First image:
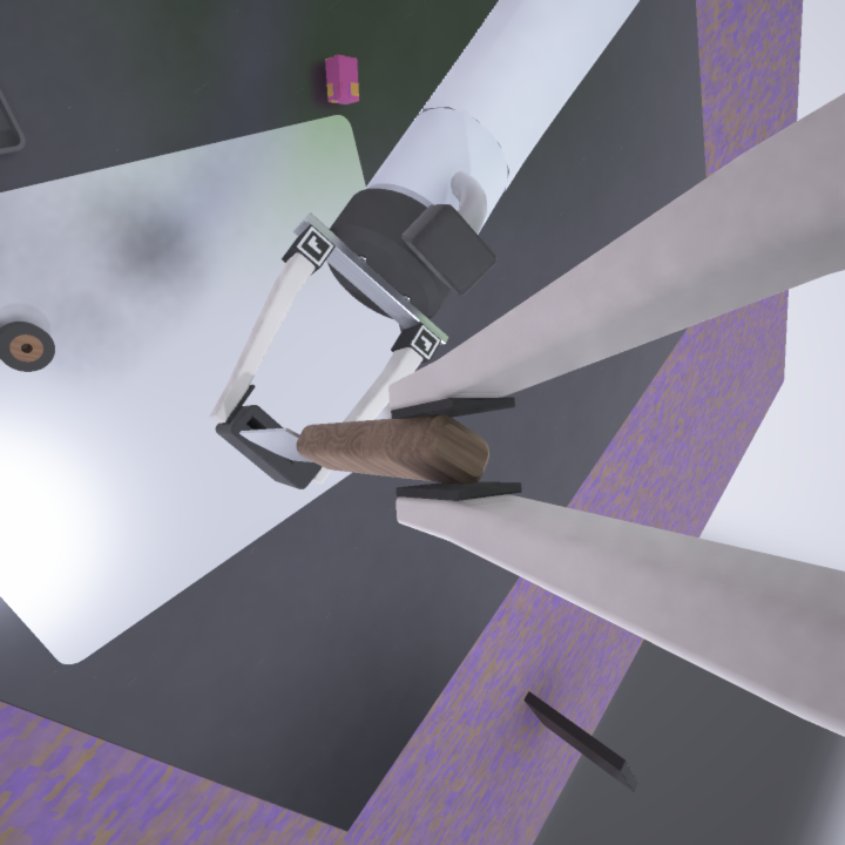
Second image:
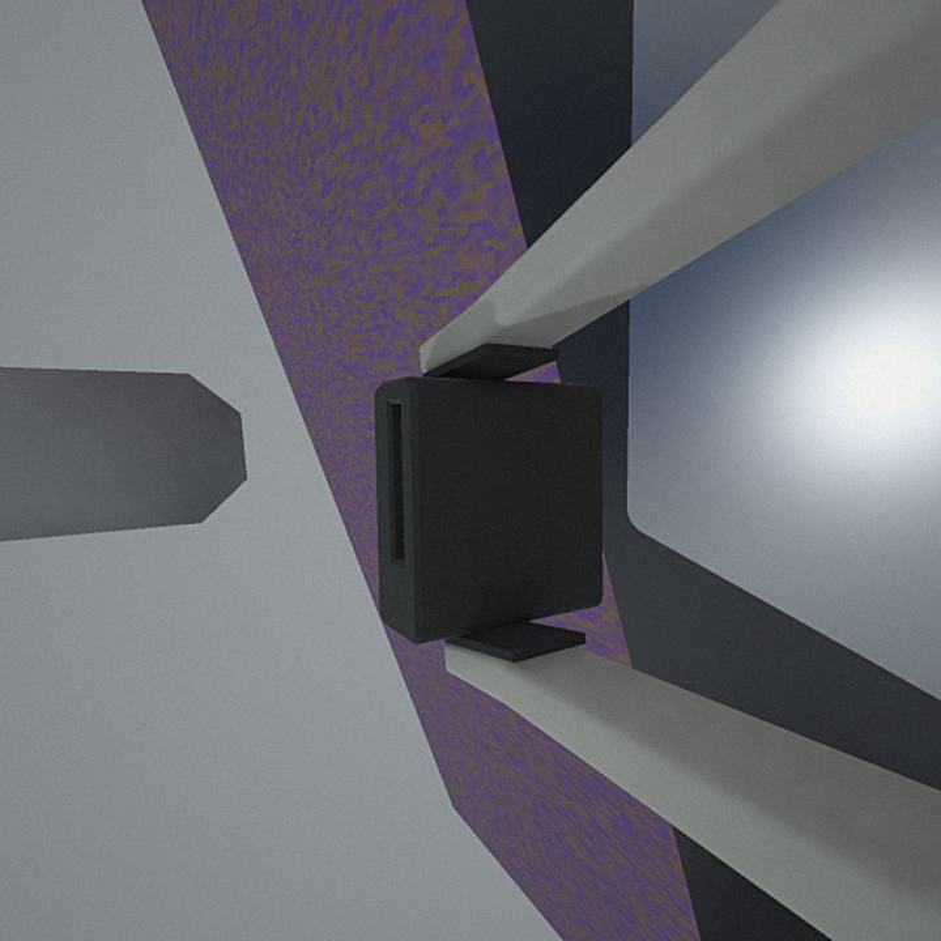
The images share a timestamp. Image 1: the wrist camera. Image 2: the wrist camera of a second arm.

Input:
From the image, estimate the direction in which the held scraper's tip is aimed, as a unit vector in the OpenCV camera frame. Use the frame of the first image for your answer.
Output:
[-0.53, 0.03, 0.84]
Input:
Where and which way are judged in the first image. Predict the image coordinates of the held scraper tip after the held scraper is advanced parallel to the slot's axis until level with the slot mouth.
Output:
(249,444)
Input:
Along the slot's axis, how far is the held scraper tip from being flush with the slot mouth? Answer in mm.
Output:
24.9 mm
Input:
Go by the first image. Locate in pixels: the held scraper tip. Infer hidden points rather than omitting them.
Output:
(262,446)
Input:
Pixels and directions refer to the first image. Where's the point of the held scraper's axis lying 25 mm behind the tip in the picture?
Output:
(279,446)
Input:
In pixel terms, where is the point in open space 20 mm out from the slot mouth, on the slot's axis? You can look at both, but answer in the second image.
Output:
(286,489)
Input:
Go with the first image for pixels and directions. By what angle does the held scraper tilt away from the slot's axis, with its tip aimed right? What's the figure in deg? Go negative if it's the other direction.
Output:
-2
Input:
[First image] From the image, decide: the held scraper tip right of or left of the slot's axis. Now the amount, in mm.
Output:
11.5 mm left
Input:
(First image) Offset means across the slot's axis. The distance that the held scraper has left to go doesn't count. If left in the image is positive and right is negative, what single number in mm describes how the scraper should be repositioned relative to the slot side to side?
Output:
-11.5 mm
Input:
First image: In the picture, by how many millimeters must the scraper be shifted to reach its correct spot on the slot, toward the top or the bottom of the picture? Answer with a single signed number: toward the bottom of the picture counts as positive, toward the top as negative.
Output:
-2.1 mm
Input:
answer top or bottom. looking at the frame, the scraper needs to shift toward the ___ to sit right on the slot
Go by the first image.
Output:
top
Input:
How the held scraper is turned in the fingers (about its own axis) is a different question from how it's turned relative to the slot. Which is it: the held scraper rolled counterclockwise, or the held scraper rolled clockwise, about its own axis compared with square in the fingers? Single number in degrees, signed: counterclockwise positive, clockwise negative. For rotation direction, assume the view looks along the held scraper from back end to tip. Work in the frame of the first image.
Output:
-30
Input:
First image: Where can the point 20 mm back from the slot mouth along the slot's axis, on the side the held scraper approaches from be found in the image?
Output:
(284,440)
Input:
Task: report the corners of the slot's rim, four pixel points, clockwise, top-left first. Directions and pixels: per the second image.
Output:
(388,403), (399,402), (402,564), (392,560)
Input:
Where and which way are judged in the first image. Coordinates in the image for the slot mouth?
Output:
(273,439)
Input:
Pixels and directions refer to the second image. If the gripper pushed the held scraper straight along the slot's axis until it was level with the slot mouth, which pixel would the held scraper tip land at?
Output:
(376,443)
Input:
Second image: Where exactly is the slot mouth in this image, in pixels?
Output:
(395,483)
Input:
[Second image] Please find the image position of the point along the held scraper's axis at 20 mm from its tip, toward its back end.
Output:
(112,449)
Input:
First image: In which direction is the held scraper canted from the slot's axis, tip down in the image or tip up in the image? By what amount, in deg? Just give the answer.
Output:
2 degrees down
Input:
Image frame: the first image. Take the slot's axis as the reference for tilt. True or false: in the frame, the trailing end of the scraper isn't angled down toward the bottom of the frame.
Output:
True
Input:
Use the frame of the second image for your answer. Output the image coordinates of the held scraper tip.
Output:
(243,446)
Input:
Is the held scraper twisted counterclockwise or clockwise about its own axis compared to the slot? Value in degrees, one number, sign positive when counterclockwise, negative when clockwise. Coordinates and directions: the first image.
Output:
13
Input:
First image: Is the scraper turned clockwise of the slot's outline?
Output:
No.
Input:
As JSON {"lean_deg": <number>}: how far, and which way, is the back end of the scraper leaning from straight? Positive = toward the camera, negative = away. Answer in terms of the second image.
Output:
{"lean_deg": 2}
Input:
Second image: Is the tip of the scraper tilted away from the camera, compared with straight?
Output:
Yes
